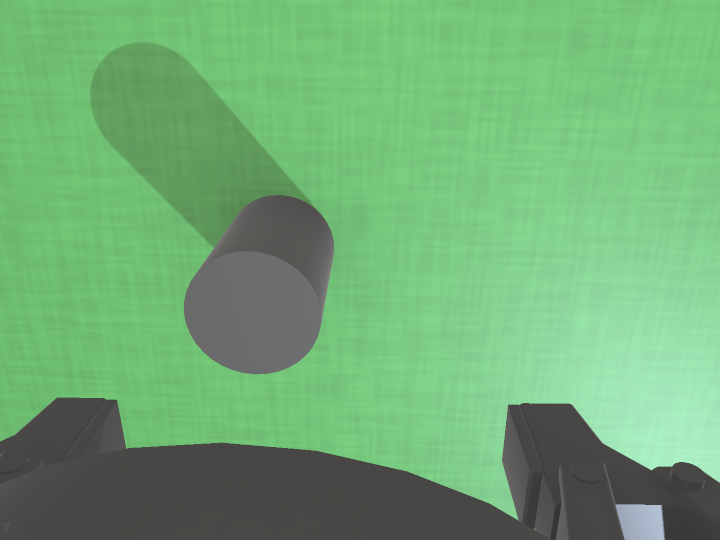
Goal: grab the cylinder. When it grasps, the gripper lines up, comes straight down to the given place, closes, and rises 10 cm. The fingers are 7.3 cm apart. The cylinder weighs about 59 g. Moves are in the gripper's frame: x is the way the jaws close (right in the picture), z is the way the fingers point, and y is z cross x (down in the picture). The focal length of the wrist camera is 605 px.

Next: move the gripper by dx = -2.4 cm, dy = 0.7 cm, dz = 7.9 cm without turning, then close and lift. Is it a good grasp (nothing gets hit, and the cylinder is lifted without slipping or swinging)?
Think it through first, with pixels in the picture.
Open fingertips: (149, 287) and (377, 289)
Their height above the table: 3.3 cm
Way in: clear.
The fingers overlap it by 2.2 cm from their tips.
Width at the pads: 3.8 cm
Once gripped, the pads press on it head-on.
Weight: about 59 g
Center of mass: (268, 276), 0.2 cm horizontally from the middle of where it's gripped
The pads can hold that.
Answer: Yes.
